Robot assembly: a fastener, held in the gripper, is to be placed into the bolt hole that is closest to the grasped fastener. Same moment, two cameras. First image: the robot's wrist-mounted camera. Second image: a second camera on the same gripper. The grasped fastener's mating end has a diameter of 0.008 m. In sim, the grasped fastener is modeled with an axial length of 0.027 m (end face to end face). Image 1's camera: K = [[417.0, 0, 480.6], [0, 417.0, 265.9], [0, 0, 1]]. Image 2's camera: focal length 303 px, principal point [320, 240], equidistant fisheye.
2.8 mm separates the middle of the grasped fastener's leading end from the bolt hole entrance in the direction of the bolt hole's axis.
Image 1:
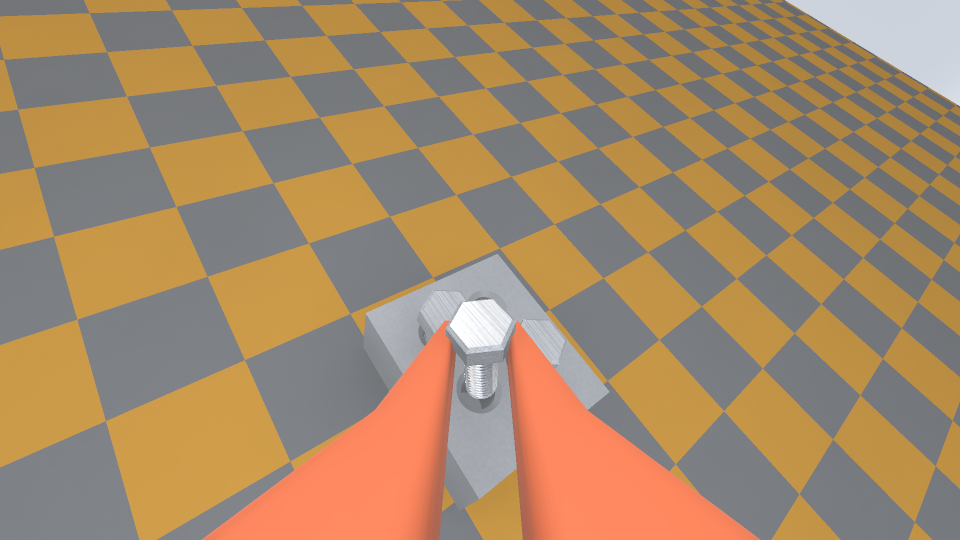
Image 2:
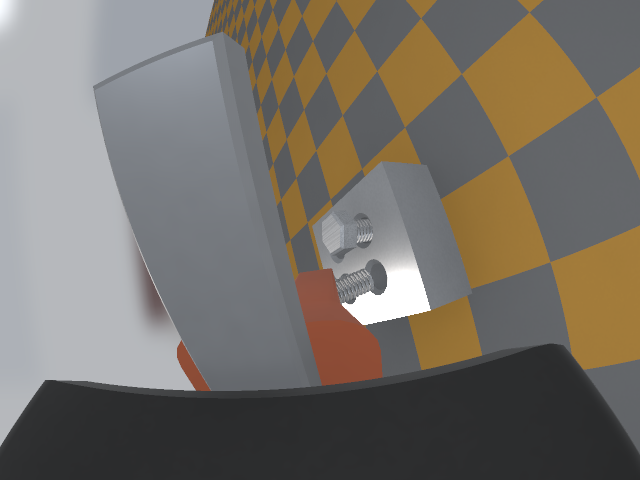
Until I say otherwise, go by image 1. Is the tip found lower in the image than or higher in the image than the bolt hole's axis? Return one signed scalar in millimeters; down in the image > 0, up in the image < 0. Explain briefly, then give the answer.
Tip at [481, 384], bolt hole at [479, 389]
Gap along the axis ≈ 2.8 mm
Pushed straight in, it lands at [478, 388]
Its miss has a component of 0.9 px up in the image
Scale that way ≈ 3.87 px/mm
Offset = 0.9 / 3.87 = 0.2 mm
=> -0.2
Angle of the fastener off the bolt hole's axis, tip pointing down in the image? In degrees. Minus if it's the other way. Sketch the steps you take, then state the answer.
Tip at [481, 384]
20 mm back along its center line: [481, 341]
If it were straight, that would be at [504, 350]
The difference has a component of 8.0 px up in the image
At about 4.35 px/mm, that's 8.0 / 4.35 = 1.8 mm
Its back end leans asin(1.8 / 20) = 5° that way, so its tip points down in the image
=> 5
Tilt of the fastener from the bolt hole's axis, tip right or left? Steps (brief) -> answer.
Tip at [481, 384]
20 mm back along its center line: [481, 341]
If it were straight, that would be at [504, 350]
The difference has a component of 22.7 px left
At about 4.59 px/mm, that's 22.7 / 4.59 = 4.9 mm
Its back end leans asin(4.9 / 20) = 14° that way, so its tip points right
=> Right
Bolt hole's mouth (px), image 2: [375, 277]
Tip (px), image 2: [368, 279]
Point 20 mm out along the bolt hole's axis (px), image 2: [321, 288]
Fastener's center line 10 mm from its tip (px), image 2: [340, 290]
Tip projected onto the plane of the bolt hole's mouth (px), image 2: [374, 277]
